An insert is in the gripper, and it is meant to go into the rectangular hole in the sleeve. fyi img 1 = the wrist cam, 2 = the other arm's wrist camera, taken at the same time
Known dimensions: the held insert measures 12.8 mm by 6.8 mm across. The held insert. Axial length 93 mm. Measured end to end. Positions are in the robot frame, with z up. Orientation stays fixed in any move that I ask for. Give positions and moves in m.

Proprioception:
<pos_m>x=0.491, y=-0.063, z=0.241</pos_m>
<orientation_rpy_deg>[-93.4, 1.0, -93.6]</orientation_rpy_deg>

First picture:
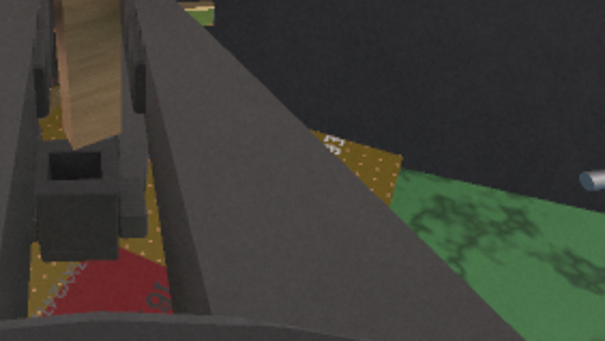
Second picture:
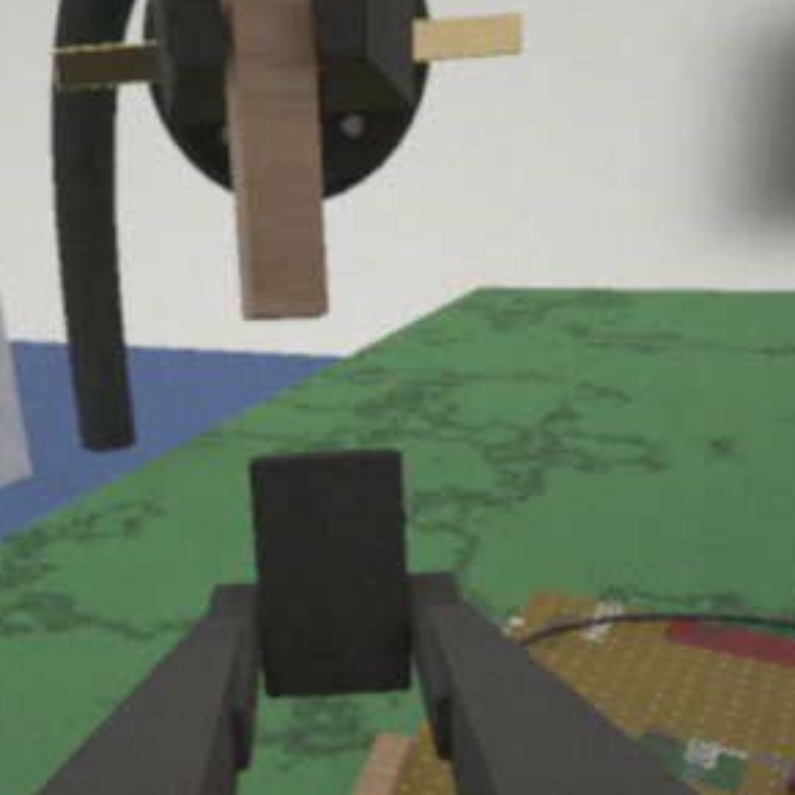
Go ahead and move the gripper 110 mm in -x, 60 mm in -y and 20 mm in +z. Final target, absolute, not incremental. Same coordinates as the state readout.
x=0.381, y=-0.123, z=0.261
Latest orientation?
[-93.4, 1.0, -93.6]
